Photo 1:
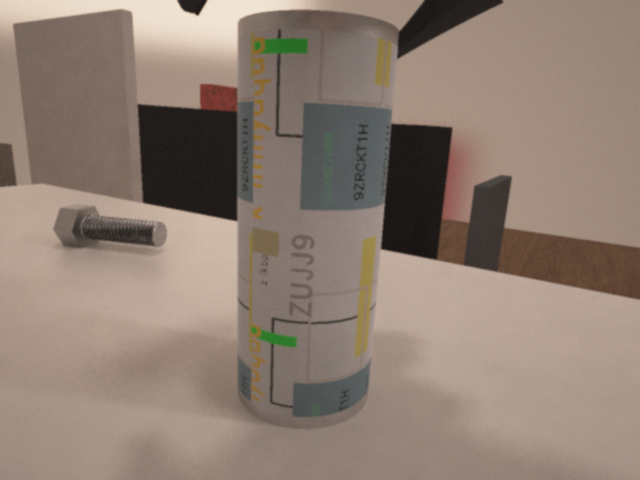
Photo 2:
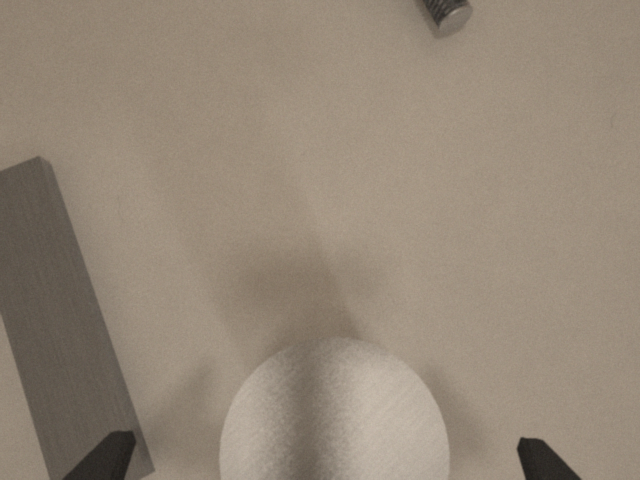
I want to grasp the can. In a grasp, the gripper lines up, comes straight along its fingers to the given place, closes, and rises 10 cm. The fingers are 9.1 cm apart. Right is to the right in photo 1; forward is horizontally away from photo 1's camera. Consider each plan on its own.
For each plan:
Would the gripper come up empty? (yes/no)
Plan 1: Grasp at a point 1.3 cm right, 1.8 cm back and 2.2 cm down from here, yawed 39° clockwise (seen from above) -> yes
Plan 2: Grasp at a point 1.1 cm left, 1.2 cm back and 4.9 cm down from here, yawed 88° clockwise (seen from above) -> yes
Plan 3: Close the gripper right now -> no
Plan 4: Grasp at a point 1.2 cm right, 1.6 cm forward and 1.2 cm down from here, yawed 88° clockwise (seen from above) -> no
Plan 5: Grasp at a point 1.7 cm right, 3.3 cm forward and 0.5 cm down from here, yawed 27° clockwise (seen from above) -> yes
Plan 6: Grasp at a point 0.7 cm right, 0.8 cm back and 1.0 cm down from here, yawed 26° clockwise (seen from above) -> no
